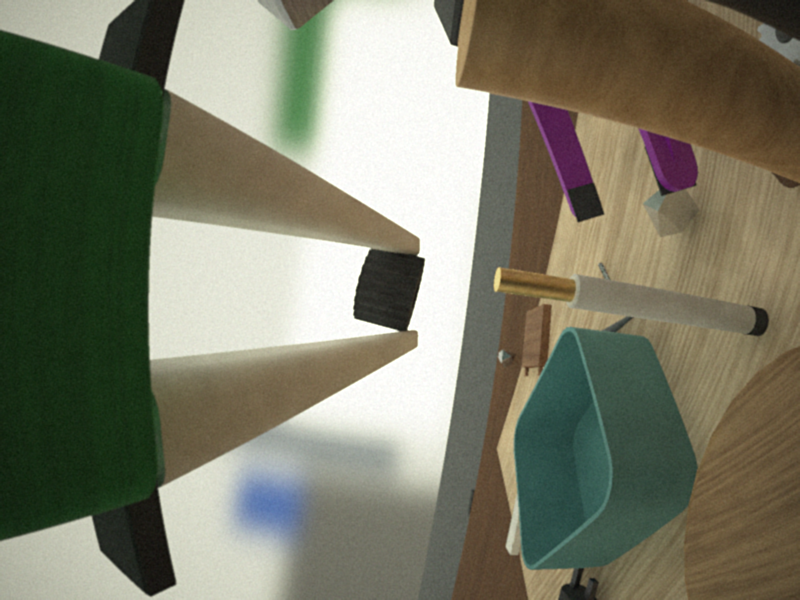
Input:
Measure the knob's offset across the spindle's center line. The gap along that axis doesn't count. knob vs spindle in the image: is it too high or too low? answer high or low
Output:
low

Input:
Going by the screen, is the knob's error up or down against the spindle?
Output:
The error is down on the screen.

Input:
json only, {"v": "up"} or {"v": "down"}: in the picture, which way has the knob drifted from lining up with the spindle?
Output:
{"v": "down"}

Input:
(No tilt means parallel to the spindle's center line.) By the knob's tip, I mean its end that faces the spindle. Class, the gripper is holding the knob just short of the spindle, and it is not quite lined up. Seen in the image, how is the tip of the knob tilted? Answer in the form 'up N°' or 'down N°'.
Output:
down 7°

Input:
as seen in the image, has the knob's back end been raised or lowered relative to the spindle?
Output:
it's been raised.

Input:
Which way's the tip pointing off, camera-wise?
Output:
Toward the camera.

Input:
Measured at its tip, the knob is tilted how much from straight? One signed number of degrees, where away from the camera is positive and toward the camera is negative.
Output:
-7°

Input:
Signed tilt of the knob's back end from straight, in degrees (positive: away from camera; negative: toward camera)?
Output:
+7°
